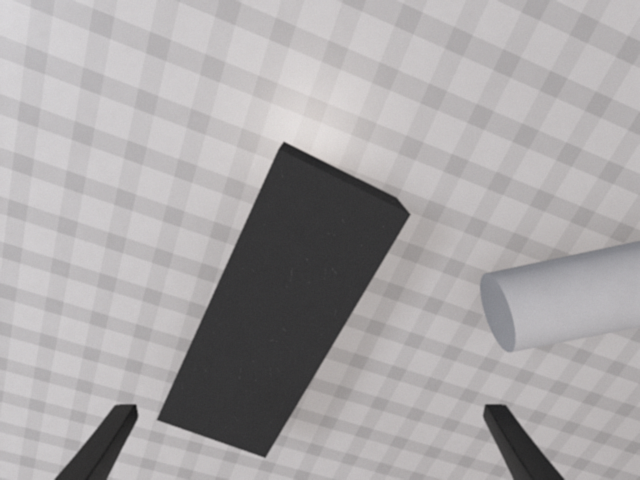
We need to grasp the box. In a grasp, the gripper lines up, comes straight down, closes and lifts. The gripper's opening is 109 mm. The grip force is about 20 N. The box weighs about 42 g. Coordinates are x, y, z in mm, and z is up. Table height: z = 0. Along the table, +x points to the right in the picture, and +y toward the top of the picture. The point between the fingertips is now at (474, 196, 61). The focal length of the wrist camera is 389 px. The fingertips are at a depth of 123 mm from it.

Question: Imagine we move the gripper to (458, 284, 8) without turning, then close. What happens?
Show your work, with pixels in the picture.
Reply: Open fingertips: (116, 109) and (414, 113)
Their height above the table: 8 mm
Way in: clear.
Between the pads: nothing. They close 8 mm to the side of it.
Answer: The fingers miss it, and close on air.
